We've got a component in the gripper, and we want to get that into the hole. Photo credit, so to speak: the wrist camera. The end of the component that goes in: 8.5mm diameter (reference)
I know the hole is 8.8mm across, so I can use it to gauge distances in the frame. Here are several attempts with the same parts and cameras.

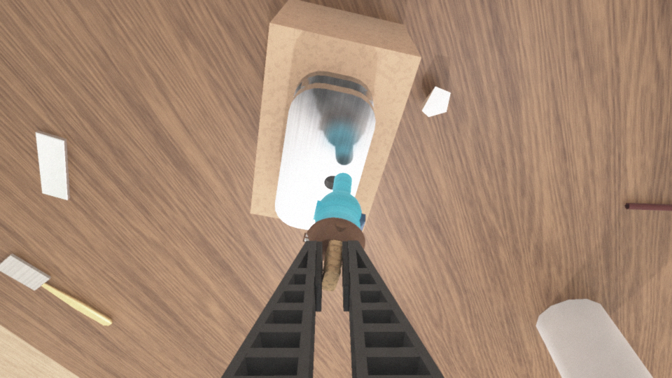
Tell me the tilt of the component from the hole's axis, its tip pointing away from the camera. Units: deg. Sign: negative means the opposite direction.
-6
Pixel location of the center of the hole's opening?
[332, 182]
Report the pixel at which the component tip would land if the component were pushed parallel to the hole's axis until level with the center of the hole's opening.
[343, 170]

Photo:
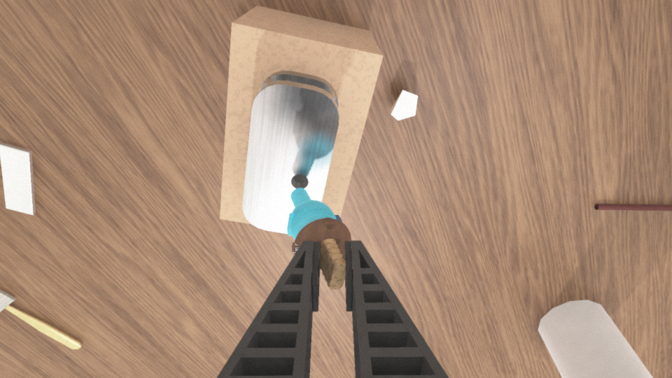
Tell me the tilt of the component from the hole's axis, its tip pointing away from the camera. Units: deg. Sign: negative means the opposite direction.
4
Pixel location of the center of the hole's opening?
[299, 181]
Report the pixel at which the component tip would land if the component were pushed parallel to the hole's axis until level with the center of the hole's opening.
[300, 185]

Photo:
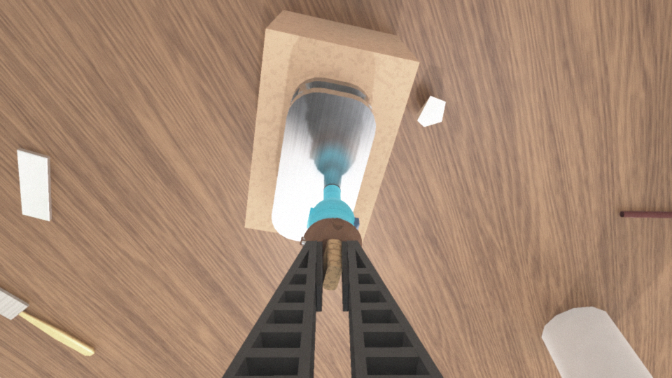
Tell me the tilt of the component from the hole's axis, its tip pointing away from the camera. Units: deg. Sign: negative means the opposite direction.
0
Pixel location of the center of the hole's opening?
[332, 191]
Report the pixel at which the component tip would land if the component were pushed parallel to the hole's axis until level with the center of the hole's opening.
[332, 191]

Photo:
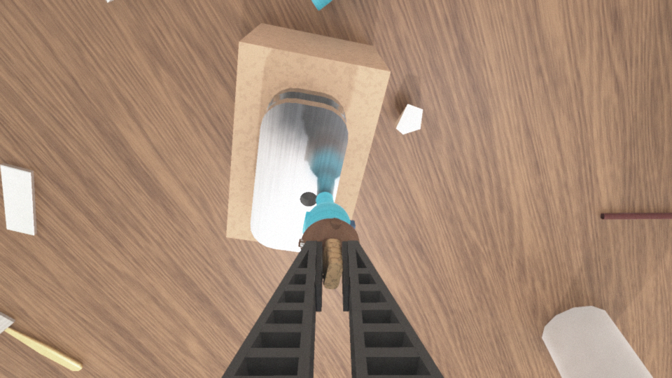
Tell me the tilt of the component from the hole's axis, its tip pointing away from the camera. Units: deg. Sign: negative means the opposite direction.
4
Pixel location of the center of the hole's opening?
[308, 199]
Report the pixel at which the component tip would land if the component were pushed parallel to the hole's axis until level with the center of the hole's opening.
[324, 197]

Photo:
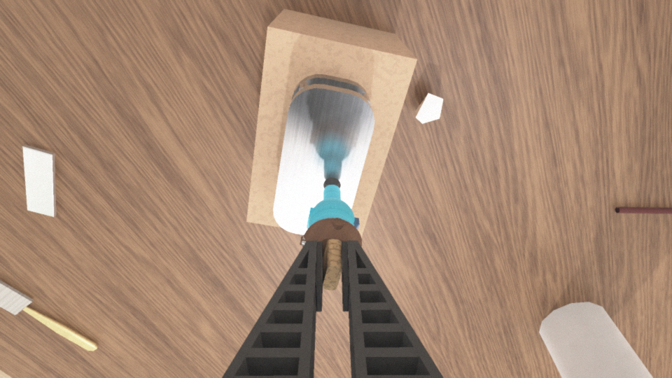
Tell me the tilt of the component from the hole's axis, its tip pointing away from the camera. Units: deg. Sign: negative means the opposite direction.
0
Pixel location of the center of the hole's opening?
[332, 185]
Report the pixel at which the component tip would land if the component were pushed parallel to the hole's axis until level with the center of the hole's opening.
[332, 185]
